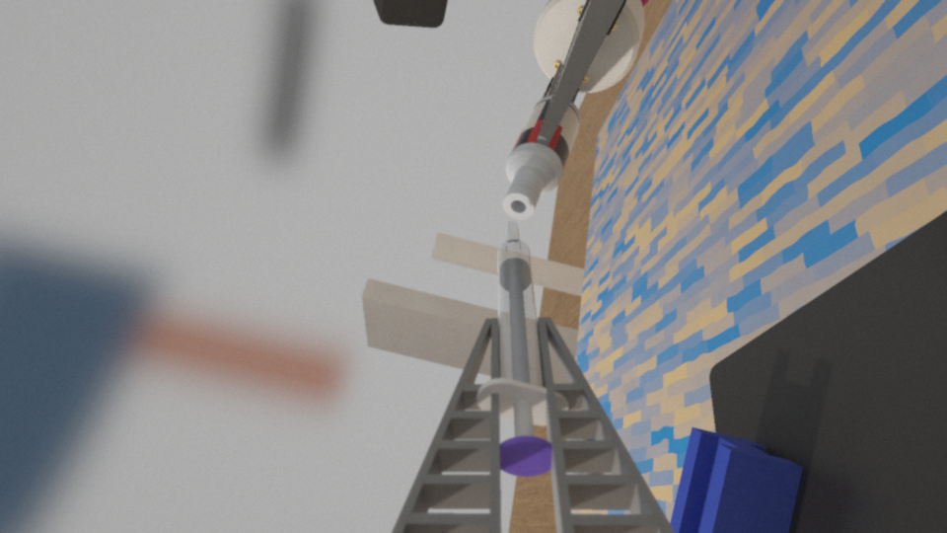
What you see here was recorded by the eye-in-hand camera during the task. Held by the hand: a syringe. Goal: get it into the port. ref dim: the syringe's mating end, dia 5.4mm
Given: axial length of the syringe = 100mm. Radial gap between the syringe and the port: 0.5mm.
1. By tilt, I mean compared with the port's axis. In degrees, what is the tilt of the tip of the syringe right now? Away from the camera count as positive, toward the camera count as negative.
+15°
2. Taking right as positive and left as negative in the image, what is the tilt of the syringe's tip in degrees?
-13°
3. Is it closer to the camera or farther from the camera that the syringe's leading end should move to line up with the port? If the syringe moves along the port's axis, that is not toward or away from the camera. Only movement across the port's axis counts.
Closer
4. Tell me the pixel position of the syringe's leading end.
(512, 225)
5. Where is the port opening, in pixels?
(518, 206)
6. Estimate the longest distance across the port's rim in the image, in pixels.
16
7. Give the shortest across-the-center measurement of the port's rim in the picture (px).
12
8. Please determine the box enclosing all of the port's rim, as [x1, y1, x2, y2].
[510, 200, 526, 213]
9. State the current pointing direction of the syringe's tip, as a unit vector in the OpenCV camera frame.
[0.03, -0.60, 0.80]
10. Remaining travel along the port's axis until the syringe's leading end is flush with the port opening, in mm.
8 mm
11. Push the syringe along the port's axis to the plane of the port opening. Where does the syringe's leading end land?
(517, 212)
